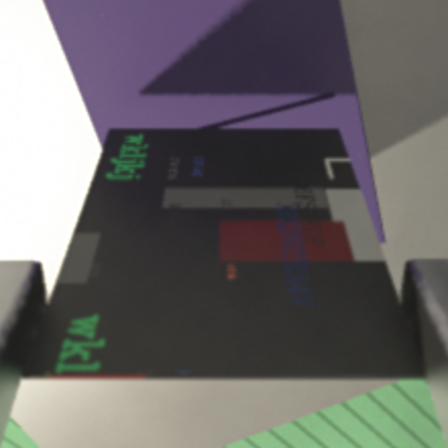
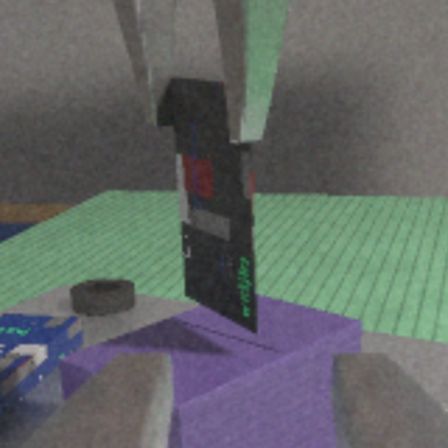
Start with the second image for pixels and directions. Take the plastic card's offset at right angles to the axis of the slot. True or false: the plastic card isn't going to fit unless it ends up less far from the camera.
False

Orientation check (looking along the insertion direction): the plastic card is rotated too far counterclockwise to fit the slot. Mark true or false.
False

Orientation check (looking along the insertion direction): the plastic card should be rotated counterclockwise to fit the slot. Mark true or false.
True

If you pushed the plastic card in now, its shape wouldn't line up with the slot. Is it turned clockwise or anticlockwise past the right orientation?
It's turned clockwise past it.

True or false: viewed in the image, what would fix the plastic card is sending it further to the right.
True
